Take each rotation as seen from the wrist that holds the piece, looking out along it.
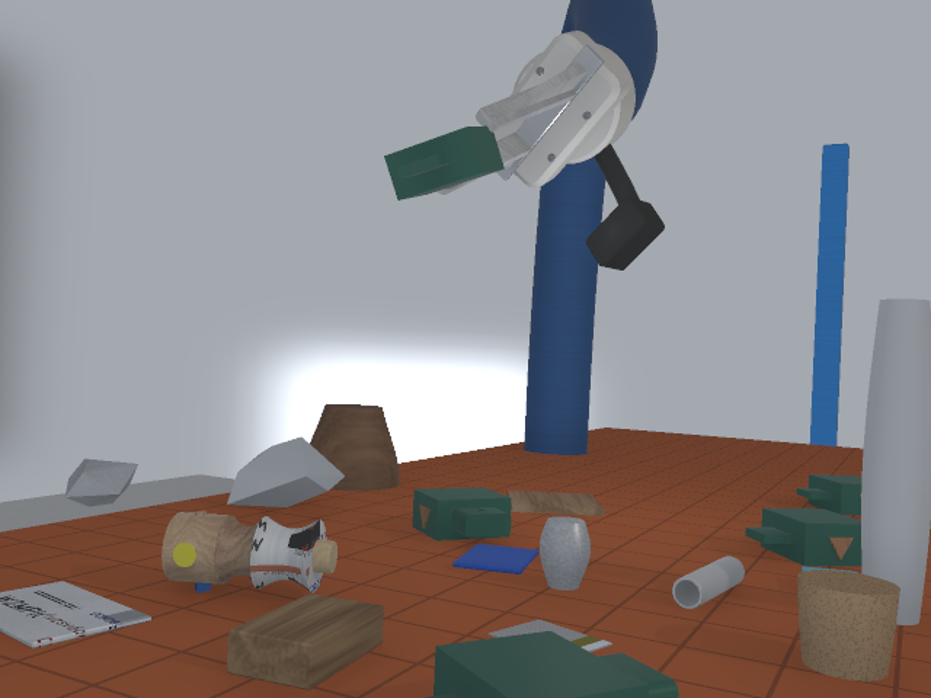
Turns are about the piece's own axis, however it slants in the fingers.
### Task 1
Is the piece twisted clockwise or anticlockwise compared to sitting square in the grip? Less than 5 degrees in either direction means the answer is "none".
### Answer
anticlockwise
